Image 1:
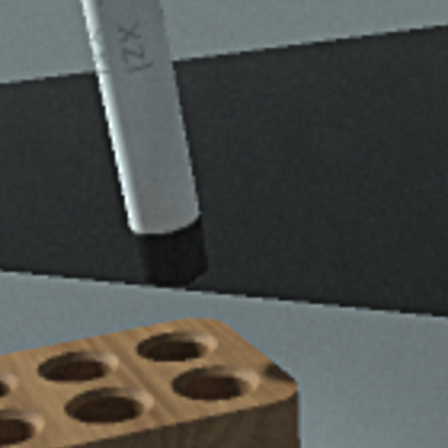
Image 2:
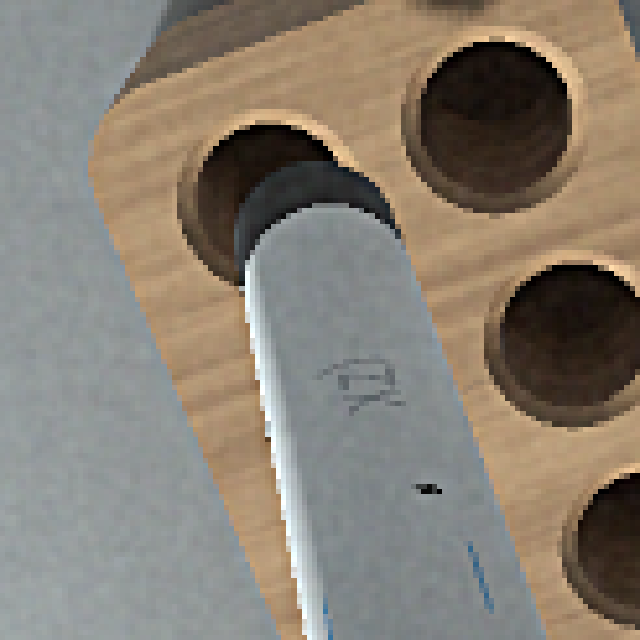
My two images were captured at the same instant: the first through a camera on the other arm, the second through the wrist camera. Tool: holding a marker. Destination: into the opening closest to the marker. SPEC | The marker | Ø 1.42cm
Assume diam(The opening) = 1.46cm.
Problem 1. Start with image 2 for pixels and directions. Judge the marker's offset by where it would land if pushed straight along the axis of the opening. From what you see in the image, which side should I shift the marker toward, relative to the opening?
The left
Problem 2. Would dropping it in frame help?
Yes
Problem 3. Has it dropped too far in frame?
No
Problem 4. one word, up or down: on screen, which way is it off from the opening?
up
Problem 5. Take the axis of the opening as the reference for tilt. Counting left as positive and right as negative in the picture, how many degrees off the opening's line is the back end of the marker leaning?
-7°
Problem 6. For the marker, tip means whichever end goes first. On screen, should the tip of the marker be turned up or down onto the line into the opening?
down
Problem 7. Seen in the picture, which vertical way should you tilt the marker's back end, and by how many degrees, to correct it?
Up, 6°
